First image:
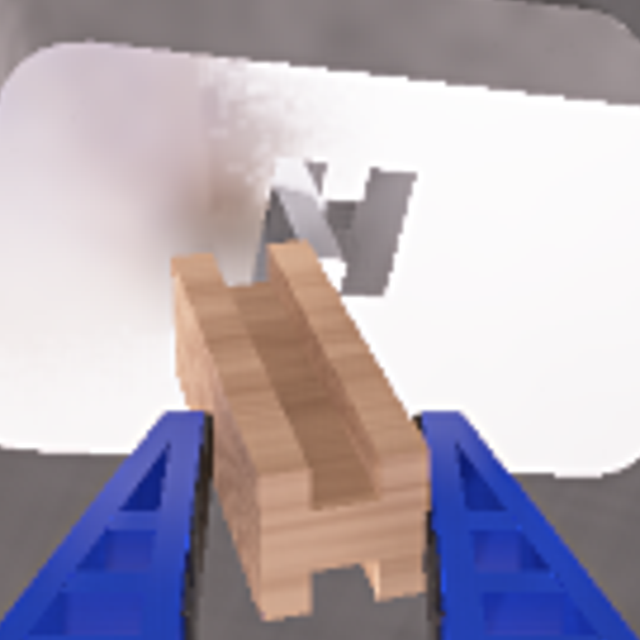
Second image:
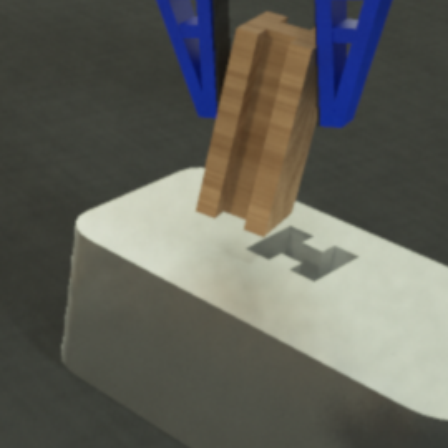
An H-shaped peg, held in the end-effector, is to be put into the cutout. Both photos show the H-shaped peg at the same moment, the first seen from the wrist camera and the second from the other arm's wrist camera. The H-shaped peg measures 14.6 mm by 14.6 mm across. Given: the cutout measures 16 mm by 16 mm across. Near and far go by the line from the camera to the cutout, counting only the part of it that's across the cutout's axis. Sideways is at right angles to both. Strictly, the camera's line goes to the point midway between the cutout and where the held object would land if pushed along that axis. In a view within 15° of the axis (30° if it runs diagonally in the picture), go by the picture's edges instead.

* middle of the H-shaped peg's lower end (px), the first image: [241, 310]
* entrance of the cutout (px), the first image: [333, 230]
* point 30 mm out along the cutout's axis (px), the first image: [406, 381]
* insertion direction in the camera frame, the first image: [-0.22, -0.44, 0.87]
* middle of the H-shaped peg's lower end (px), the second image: [243, 212]
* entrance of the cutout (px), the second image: [302, 252]
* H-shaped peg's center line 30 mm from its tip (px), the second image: [276, 77]
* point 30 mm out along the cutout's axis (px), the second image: [329, 119]
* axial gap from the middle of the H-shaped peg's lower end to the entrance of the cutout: 7.1 mm
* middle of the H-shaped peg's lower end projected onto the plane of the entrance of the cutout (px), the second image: [238, 242]
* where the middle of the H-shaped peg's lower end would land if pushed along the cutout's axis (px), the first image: [230, 276]
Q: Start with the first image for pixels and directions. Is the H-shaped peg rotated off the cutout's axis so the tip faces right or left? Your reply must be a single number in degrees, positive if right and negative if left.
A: -3
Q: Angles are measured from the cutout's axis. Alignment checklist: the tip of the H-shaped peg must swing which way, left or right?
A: right
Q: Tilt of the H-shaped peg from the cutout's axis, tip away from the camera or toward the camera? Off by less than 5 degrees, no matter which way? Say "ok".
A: ok
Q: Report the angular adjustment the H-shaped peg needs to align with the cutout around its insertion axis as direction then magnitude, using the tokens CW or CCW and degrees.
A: CW 12
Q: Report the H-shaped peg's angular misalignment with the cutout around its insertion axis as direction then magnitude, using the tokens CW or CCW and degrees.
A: CCW 12
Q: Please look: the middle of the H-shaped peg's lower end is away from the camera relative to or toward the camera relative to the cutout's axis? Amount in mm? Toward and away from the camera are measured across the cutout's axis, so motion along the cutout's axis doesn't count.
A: away, 0.4 mm
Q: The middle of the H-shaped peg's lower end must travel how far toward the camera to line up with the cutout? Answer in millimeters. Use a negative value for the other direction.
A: 0.4
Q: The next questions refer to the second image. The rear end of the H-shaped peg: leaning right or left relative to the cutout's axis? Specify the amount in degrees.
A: right, 3 degrees
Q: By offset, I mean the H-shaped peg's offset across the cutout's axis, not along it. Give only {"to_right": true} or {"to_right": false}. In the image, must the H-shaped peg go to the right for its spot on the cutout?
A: {"to_right": true}
